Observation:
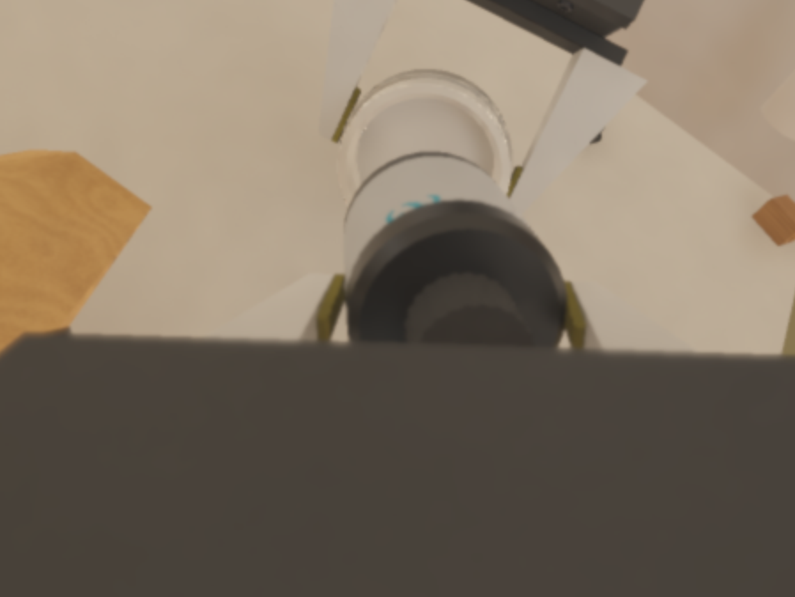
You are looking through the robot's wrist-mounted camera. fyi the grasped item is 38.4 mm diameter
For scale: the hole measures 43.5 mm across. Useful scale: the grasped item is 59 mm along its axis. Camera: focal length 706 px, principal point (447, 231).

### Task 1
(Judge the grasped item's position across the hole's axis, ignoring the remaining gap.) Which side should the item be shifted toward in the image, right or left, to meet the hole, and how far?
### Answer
Left, 3.5 mm

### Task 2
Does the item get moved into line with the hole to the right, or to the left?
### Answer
left

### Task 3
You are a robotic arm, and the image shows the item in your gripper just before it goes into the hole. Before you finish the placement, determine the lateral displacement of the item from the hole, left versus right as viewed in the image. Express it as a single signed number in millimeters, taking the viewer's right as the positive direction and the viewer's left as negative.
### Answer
+3.5 mm

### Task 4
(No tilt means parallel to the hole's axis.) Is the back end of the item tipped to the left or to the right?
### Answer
right

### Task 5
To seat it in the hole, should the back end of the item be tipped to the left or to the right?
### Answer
left
